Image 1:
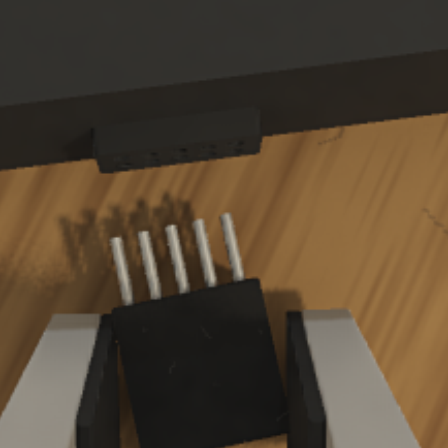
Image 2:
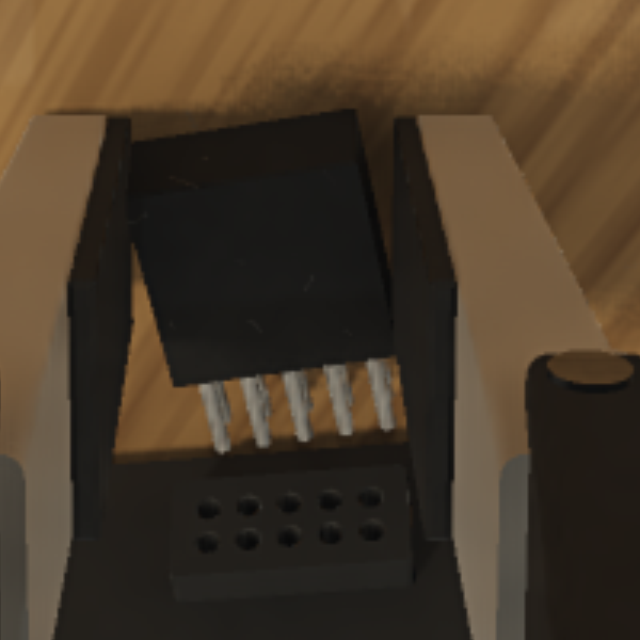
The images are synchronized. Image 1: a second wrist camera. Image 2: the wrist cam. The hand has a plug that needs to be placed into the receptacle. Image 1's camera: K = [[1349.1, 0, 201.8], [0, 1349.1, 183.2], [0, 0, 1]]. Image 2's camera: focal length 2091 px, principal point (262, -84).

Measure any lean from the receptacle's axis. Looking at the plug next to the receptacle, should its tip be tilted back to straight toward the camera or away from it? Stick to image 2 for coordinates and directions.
Its tip should be tilted back away from the camera.

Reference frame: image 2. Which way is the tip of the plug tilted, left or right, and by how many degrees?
Right, 4 degrees

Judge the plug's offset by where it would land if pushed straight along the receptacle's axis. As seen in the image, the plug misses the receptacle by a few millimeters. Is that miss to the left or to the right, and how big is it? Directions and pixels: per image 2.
To the right, 2.6 mm

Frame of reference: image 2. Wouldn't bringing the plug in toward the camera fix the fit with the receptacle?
Yes

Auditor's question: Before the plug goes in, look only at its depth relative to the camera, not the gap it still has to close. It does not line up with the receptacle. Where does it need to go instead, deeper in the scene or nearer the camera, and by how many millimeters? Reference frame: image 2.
Nearer the camera, 3.2 mm

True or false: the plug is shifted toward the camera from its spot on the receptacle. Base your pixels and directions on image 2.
False
